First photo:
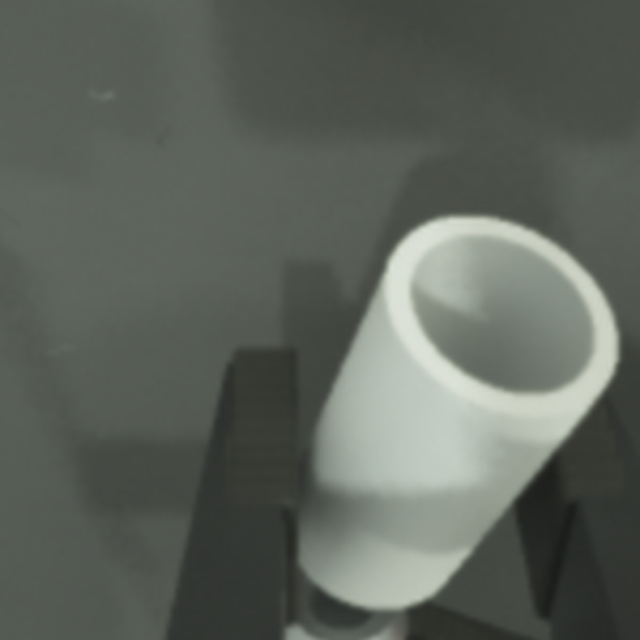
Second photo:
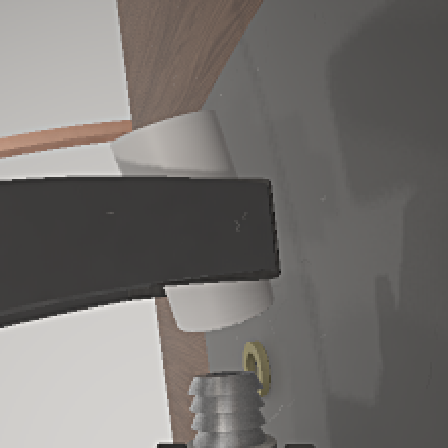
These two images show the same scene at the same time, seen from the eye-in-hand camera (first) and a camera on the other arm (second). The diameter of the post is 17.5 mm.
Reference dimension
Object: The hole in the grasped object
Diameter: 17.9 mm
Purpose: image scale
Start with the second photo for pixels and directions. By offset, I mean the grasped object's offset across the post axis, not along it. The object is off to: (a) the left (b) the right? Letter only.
b
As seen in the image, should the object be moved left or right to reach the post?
Left
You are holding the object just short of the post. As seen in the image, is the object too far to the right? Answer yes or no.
Yes
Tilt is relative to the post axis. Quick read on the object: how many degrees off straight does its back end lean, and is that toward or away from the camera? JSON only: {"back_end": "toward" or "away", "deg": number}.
{"back_end": "toward", "deg": 18}
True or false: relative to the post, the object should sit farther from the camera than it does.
True
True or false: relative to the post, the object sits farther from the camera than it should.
False
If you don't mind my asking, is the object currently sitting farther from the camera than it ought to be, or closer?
closer
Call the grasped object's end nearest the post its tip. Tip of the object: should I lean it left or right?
Left.
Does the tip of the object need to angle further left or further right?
Further left
